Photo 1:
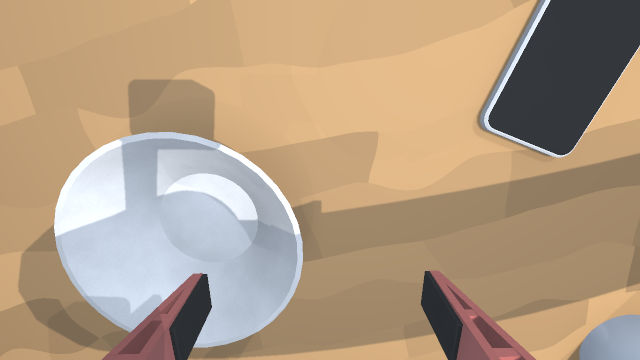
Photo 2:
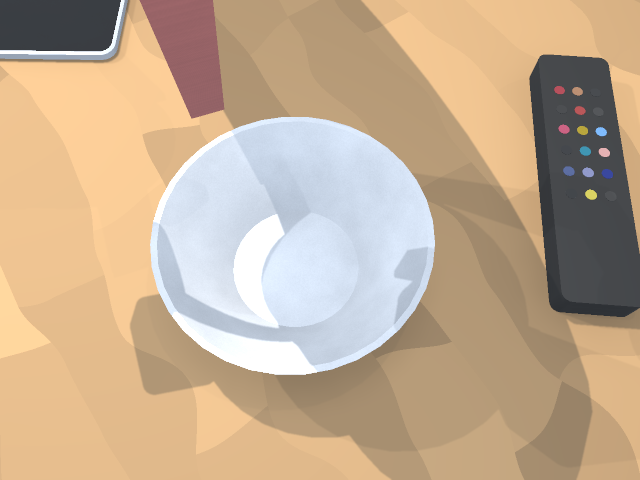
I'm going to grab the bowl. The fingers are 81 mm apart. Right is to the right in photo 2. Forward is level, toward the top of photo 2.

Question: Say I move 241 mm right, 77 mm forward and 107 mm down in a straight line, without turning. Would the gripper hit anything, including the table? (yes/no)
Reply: yes
